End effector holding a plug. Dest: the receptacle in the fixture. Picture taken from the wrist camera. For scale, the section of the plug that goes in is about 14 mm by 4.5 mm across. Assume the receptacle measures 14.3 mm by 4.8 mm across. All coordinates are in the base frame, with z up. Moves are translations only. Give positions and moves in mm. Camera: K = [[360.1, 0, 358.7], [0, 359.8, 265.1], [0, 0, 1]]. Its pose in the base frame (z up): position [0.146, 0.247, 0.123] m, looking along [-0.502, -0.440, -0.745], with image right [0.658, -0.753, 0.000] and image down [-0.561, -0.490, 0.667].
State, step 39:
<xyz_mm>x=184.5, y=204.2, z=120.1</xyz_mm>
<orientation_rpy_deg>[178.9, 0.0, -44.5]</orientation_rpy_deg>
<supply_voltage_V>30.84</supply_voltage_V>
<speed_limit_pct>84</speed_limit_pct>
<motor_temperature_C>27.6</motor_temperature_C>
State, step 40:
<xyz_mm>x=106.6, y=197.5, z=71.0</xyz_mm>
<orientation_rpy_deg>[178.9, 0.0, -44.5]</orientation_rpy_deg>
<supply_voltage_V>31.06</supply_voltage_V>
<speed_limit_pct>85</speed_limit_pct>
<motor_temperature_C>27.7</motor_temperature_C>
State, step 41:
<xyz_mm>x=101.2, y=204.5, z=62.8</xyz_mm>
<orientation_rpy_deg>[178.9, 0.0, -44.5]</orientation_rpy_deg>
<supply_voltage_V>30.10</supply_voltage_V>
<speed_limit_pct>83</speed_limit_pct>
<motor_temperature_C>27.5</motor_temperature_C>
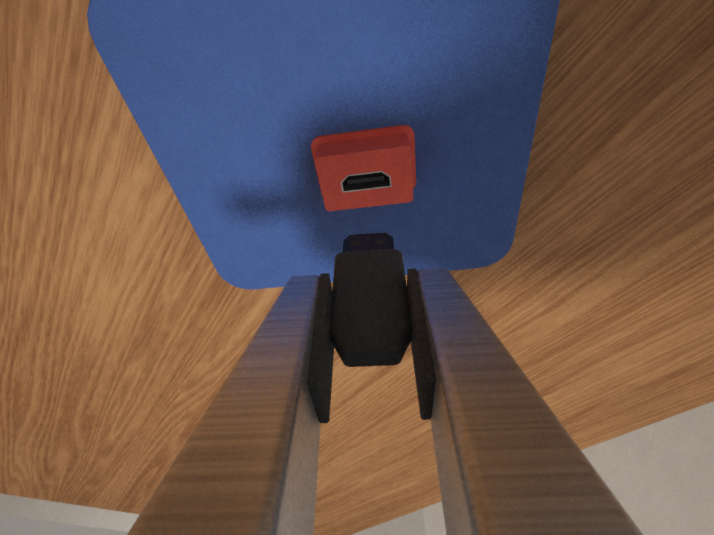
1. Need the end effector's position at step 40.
x=106.6, y=197.5, z=71.0
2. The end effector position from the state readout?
x=101.2, y=204.5, z=62.8
